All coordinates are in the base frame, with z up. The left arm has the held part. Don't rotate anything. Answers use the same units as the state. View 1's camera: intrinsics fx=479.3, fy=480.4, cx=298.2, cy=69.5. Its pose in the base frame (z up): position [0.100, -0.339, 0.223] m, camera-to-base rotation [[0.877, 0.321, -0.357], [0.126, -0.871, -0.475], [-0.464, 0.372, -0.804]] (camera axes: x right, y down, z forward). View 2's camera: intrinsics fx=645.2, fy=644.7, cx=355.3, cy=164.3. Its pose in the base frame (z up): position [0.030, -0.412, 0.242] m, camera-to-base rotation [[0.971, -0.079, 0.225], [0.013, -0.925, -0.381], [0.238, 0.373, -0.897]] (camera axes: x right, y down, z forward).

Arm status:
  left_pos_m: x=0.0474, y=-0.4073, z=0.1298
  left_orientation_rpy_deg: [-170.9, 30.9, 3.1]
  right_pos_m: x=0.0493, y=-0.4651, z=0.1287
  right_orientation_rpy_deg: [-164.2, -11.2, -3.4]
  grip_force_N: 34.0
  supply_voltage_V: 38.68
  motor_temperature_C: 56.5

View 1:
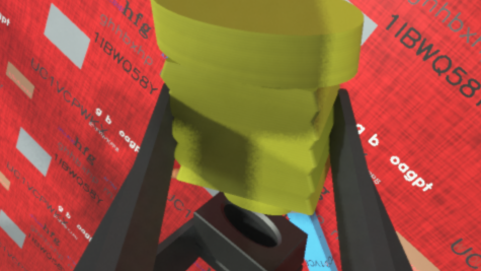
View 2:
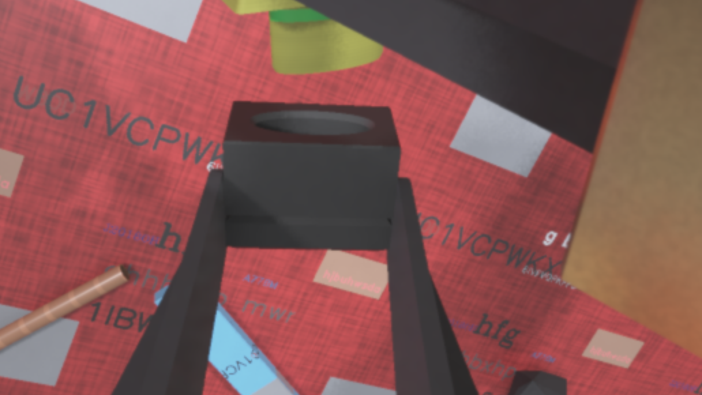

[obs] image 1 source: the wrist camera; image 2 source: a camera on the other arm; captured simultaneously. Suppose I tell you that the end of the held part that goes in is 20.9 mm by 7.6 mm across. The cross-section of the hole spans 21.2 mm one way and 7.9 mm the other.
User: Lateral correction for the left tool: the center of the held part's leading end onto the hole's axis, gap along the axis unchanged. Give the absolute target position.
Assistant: x=0.0450, y=-0.4072, z=0.1296
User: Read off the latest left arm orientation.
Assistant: [-170.9, 30.9, 3.1]
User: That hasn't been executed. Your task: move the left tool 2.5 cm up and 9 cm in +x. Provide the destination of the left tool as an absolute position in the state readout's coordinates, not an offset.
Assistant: x=0.1374, y=-0.4073, z=0.1548
